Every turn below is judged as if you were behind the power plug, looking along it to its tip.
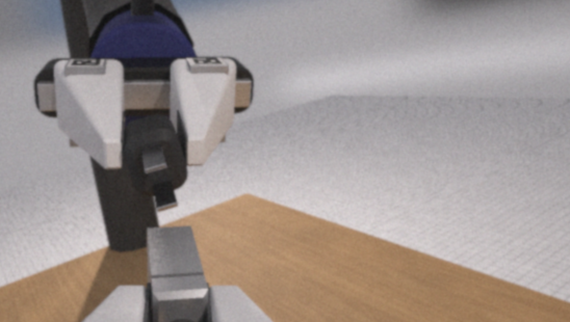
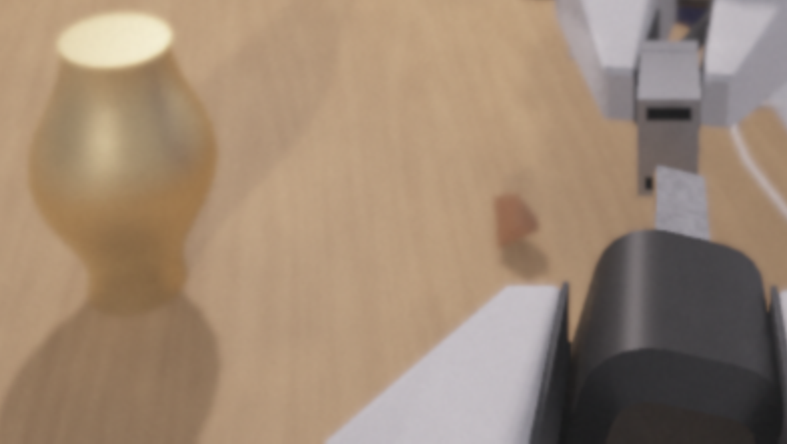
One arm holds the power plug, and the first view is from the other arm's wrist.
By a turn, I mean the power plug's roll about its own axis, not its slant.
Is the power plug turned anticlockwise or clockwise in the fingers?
Clockwise
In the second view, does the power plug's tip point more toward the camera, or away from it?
Away
